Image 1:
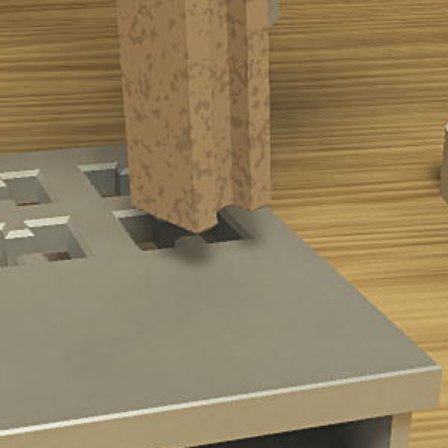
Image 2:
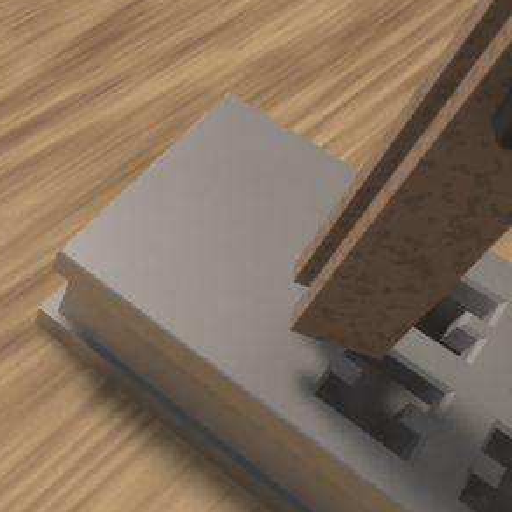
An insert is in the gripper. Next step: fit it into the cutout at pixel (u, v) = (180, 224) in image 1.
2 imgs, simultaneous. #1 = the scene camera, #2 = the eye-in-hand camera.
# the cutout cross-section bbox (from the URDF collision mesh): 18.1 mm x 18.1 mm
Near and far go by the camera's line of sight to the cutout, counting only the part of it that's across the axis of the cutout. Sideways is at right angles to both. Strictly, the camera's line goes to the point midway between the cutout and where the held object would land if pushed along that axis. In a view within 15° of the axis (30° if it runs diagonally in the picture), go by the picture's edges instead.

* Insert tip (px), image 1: (201, 207)
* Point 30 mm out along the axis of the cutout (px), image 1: (180, 52)
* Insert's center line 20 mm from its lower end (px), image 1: (195, 86)
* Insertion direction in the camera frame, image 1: [0.00, 0.89, 0.45]
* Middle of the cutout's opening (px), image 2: (383, 391)
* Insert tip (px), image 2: (333, 312)
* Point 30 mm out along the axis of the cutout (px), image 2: (487, 305)
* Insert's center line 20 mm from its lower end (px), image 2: (392, 241)
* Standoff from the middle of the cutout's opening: 8.5 mm
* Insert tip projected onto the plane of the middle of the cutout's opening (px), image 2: (312, 336)
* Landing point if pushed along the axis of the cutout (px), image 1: (200, 256)
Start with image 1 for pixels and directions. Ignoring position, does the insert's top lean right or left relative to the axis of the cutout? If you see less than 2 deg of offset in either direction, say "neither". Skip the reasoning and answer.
Left
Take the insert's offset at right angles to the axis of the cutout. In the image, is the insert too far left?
No
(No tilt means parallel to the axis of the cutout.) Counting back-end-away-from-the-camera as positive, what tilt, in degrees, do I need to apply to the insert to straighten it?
3 degrees
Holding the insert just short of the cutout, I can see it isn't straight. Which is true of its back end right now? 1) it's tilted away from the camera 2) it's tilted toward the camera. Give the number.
2
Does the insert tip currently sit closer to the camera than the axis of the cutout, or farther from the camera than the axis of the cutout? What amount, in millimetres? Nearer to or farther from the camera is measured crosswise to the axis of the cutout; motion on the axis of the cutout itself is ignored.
14.9 mm closer
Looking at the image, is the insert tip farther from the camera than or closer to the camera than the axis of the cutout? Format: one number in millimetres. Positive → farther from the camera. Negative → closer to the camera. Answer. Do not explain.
-14.9
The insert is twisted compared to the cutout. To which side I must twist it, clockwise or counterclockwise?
Clockwise
